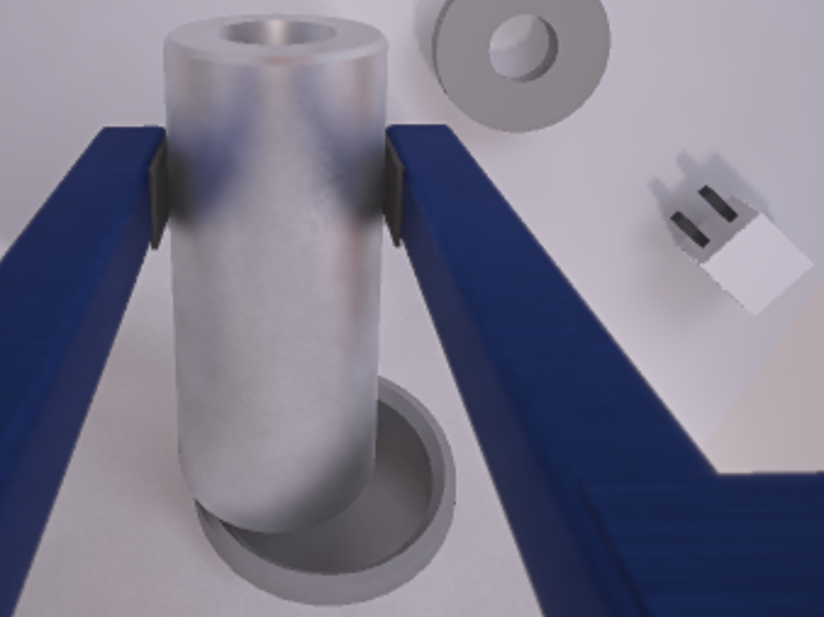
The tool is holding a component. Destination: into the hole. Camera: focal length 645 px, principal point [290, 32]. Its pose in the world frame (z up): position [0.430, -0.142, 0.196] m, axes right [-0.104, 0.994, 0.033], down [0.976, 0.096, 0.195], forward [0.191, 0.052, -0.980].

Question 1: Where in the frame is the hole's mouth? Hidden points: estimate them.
[323, 454]

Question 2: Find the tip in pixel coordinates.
[277, 440]

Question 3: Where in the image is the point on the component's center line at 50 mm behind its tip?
[276, 146]

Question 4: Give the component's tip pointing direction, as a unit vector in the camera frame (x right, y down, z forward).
[0.00, 0.98, 0.20]

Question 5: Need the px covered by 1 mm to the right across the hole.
6.3

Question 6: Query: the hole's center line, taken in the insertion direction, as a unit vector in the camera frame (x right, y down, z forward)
[0.02, 0.98, 0.20]

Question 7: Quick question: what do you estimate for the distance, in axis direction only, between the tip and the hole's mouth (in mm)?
0.5 mm

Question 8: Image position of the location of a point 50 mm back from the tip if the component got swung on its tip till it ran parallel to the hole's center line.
[268, 146]

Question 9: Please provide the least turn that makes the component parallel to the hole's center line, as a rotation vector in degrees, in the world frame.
[0, 0, 1]

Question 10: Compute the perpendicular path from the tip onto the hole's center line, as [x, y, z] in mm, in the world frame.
[-0.9, 7.1, 2.6]

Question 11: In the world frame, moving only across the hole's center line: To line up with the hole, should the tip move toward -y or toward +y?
+y

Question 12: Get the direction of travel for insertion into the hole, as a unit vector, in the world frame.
[0.99, 0.13, 0.00]

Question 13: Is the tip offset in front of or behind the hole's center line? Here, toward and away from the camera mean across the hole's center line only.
behind

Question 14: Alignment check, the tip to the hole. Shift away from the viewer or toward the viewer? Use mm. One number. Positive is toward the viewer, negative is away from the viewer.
2.4

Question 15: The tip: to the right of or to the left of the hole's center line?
left
